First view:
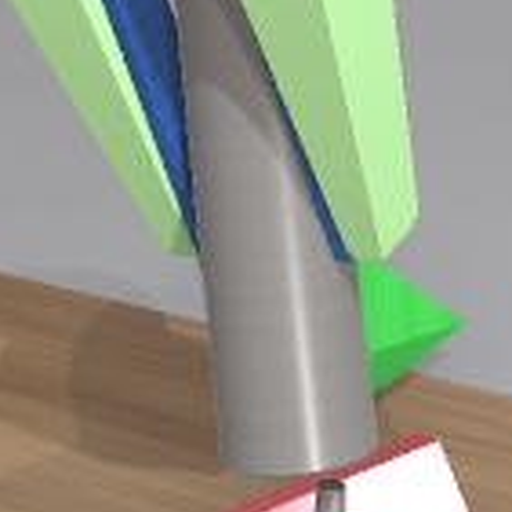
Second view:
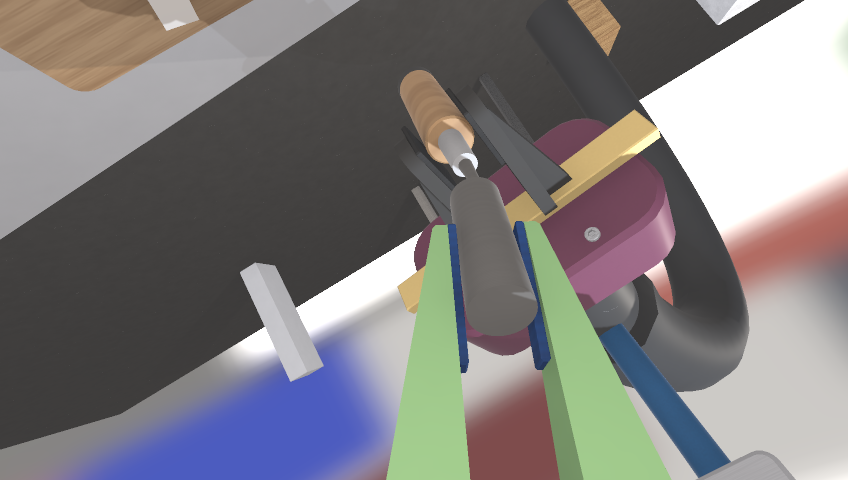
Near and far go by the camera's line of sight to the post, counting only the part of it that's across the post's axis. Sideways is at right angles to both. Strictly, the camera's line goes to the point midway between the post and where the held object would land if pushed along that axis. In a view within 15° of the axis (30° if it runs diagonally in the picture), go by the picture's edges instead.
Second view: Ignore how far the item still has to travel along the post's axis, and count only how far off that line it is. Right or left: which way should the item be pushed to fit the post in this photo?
It should be pushed to the right.
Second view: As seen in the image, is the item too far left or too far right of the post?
Too far left
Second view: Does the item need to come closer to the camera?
Yes.
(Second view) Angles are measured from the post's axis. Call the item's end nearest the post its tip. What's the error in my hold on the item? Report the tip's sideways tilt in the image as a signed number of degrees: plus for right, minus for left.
8°
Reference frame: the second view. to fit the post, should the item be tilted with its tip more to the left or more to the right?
left
